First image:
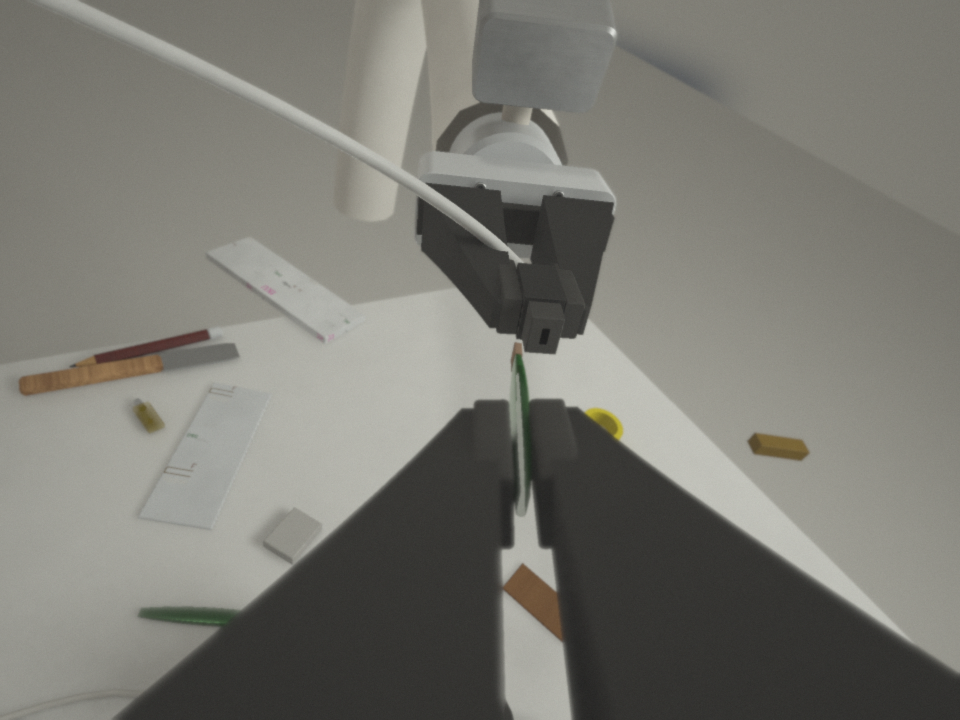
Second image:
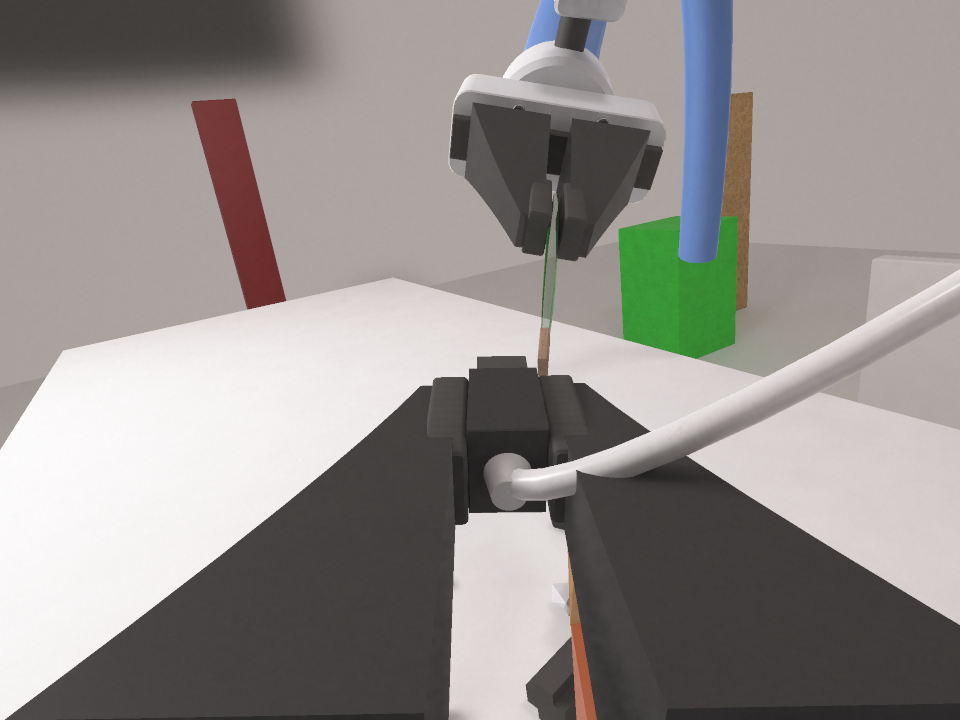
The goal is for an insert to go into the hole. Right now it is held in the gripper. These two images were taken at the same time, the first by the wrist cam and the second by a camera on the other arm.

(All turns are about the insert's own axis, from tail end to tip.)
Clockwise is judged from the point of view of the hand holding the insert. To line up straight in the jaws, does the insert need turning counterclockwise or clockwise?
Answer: counterclockwise
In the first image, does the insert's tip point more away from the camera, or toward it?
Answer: away
